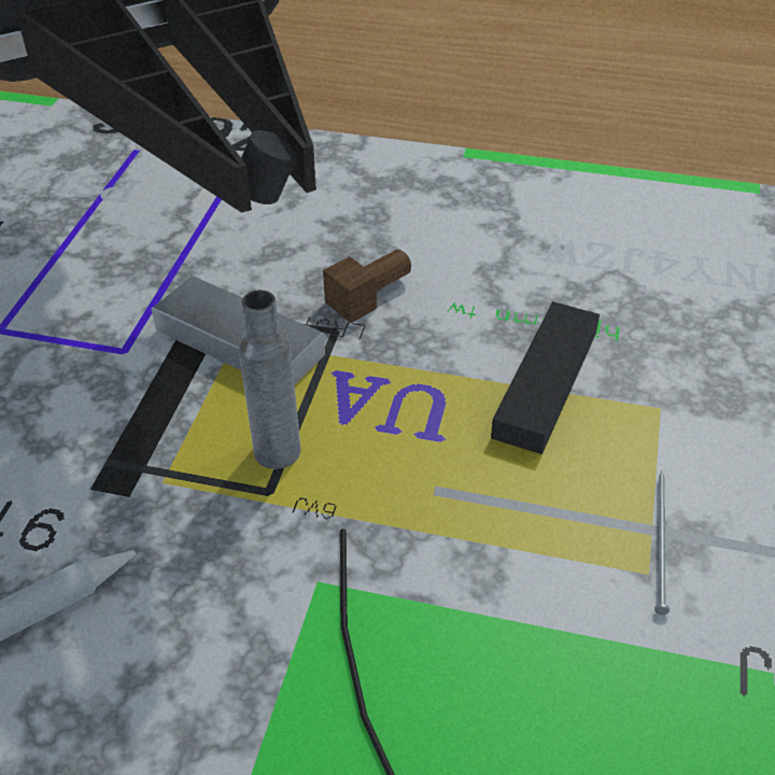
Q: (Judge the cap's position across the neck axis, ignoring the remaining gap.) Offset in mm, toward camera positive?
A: 3 mm
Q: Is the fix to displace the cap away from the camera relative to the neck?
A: Yes
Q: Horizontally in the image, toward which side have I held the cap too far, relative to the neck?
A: The right.
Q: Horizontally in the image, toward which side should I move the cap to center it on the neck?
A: The left.
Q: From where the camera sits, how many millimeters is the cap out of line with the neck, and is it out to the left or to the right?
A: 3 mm, to the right
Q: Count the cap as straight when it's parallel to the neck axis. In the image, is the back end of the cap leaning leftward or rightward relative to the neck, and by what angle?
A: Rightward, 26°
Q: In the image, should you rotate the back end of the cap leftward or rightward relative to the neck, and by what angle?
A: Leftward, 26°
